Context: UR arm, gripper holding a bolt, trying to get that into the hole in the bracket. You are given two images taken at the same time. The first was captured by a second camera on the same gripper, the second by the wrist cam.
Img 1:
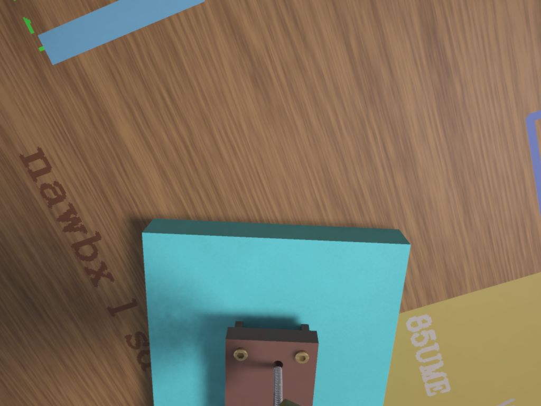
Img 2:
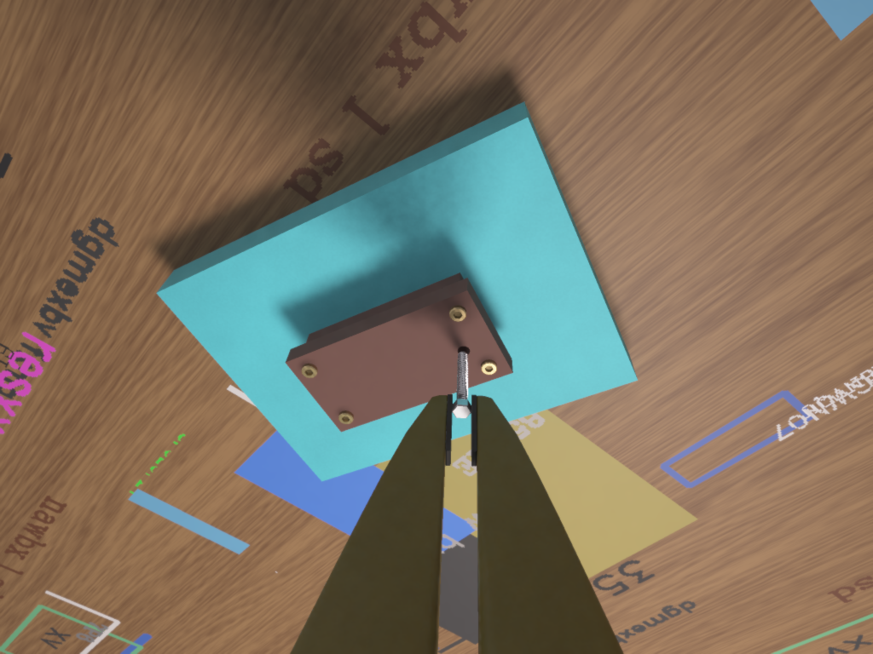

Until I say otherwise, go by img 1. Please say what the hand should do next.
It's lined up and straight, so push it straight in.
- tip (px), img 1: (277,369)
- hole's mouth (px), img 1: (277,364)
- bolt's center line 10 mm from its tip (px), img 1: (277,391)
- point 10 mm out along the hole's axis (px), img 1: (278,386)
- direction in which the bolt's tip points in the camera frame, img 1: [0.02, -0.31, 0.95]
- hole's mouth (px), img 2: (463,351)
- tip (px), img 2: (462,355)
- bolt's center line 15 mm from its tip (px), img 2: (462,388)
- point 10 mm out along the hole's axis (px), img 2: (463,372)
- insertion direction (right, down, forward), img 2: [0.05, -0.58, 0.81]
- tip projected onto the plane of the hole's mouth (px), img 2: (462,351)
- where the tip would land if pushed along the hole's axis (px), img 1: (277,365)

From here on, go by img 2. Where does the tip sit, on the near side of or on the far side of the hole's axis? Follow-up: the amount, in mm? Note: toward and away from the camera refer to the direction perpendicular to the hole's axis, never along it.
0.2 mm to the far side
